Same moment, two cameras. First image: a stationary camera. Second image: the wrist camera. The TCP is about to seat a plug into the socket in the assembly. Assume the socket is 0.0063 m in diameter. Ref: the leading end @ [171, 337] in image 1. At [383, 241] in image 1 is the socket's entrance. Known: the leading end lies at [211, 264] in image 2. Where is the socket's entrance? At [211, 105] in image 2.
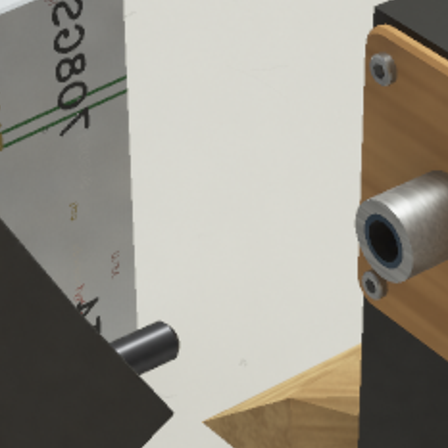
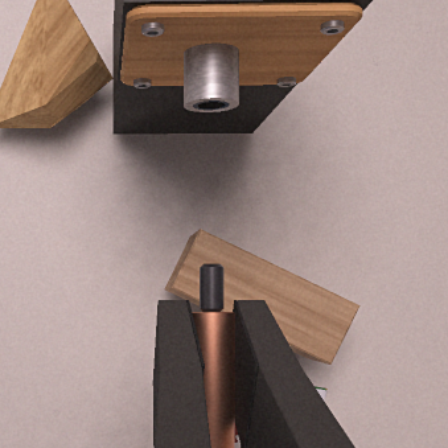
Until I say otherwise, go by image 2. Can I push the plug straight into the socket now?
Yes. It's lined up and straight, so push it straight in.
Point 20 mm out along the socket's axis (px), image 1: [269, 294]
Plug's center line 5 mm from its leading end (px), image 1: [139, 352]
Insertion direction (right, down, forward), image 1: [0.78, -0.37, 0.50]
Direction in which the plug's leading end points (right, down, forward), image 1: [0.78, -0.36, 0.50]
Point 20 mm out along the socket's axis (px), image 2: [211, 193]
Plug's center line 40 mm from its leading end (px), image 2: [211, 439]
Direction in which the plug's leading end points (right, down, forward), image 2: [0.00, -1.00, -0.01]
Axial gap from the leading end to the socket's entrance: 36 mm
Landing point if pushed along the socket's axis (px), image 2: [211, 104]
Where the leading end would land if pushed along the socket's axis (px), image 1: [384, 239]
